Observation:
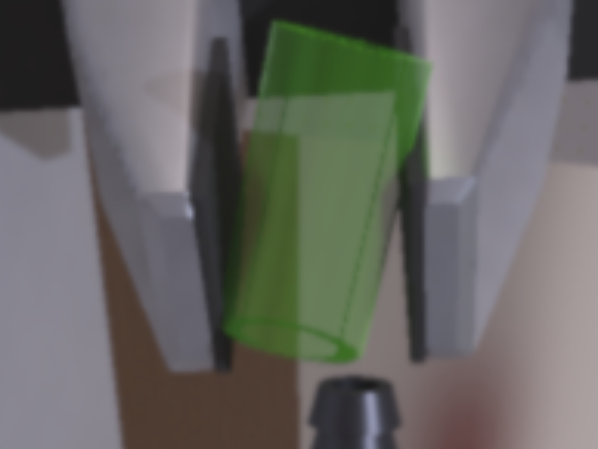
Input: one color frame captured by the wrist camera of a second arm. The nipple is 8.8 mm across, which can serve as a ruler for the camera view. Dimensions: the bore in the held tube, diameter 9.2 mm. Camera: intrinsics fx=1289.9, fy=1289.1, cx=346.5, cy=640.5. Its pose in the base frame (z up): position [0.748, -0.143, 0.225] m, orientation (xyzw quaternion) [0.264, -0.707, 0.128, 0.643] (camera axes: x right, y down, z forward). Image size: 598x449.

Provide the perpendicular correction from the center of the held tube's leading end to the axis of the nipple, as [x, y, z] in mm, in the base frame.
[0.8, 0.4, 6.3]
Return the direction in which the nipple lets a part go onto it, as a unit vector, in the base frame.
[-0.85, 0.52, 0.07]
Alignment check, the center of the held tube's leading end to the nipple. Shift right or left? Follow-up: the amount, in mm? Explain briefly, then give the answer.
Leading end at (289, 339), nipple at (355, 384)
Gap along the axis ≈ 3.5 mm
Pushed straight on, it lands at (290, 378)
Its miss has a component of 65.5 px left
Scale that way ≈ 10.98 px/mm
Offset = 65.5 / 10.98 = 6.0 mm
=> 6.0 mm right
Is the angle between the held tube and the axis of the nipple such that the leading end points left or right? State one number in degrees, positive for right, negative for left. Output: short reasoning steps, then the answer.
Leading end at (289, 339)
20 mm back along its center line: (339, 107)
If it were straight, that would be at (288, 100)
The difference has a component of 51.5 px right
At about 11.93 px/mm, that's 51.5 / 11.93 = 4.3 mm
Its rear end leans asin(4.3 / 20) = 12° that way, so its leading end points left
=> -12
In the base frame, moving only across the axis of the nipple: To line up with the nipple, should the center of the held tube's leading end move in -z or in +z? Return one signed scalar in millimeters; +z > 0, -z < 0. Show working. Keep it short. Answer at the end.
Move right ≈ 6.0 mm, along [-0.05, -0.22, 0.97]
Move away from the camera ≈ -2.1 mm, along [-0.53, -0.82, -0.21]
z: 6.0 × 0.97 + -2.1 × -0.21 = 6.3 mm
=> +6.3
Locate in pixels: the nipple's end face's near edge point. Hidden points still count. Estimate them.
(356, 394)
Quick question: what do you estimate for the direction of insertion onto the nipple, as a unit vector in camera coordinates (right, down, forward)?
[-0.01, 0.90, 0.43]
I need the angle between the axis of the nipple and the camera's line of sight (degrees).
76
